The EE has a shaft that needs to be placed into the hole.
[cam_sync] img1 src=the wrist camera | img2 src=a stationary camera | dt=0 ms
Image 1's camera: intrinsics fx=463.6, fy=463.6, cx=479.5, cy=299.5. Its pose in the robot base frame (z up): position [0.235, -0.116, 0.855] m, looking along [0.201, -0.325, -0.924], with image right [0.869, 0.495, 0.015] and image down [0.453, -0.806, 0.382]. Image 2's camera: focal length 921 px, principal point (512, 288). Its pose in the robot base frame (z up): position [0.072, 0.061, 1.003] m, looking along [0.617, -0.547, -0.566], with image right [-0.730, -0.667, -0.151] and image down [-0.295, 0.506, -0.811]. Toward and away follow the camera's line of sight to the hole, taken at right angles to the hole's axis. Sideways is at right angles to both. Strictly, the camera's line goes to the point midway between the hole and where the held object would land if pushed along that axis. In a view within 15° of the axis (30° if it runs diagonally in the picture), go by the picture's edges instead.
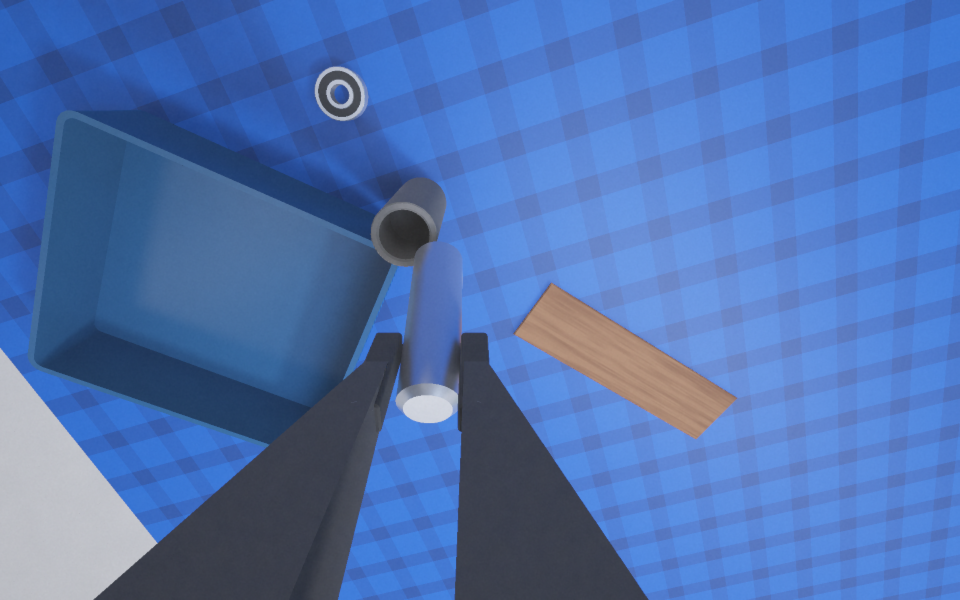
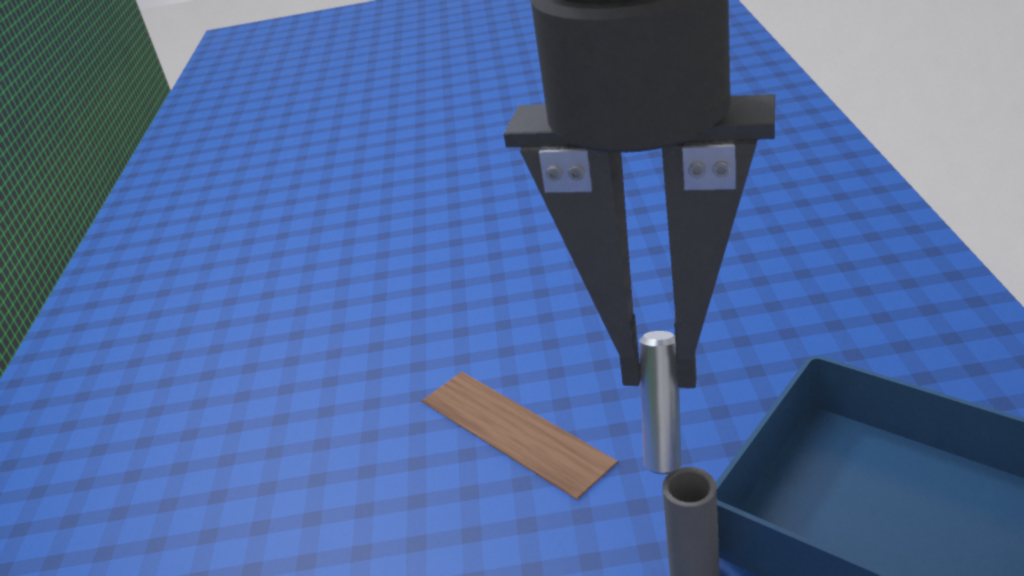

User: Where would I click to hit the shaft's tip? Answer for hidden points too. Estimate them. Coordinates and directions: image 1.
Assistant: (438, 257)
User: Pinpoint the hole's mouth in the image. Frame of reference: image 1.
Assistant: (404, 235)
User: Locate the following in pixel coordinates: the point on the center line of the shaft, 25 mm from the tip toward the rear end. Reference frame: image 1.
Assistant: (435, 308)
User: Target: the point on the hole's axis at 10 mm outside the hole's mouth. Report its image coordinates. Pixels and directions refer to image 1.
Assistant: (399, 243)
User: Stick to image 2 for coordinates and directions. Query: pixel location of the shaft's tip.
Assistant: (662, 468)
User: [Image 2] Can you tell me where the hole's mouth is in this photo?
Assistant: (689, 485)
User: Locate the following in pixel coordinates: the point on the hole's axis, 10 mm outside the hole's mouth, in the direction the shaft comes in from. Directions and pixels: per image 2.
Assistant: (688, 469)
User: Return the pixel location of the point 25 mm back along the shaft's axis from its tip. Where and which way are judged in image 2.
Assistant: (660, 414)
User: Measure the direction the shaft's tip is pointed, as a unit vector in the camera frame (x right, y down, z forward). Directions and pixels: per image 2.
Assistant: [0.07, 0.97, 0.24]
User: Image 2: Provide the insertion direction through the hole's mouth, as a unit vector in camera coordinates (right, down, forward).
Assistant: [0.15, 0.81, 0.57]
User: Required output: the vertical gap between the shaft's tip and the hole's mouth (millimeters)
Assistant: 2.4
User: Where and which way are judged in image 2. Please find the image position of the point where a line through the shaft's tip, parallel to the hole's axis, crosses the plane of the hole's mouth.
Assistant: (662, 472)
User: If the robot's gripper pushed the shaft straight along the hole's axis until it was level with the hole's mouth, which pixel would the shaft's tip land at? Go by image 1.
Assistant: (439, 255)
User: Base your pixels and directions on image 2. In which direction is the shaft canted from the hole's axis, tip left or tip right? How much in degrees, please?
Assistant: 2 degrees left
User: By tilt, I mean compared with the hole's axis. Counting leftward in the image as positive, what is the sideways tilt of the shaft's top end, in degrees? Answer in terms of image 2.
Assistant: -2°
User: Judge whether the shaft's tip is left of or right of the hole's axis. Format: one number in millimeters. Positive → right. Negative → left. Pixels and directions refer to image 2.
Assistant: -10.7
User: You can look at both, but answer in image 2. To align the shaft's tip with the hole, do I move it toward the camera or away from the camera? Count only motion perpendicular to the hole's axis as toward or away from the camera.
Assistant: toward
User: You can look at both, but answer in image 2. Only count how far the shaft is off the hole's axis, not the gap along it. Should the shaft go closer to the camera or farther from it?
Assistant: Closer
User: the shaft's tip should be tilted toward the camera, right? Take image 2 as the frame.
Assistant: no
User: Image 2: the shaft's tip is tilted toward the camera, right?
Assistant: yes
